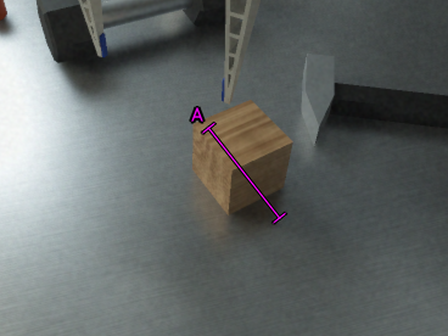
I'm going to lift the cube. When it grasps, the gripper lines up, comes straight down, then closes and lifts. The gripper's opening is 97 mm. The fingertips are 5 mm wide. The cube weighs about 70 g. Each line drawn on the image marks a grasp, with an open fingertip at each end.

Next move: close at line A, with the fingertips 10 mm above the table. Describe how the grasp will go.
It's held firmly, and lifts cleanly.
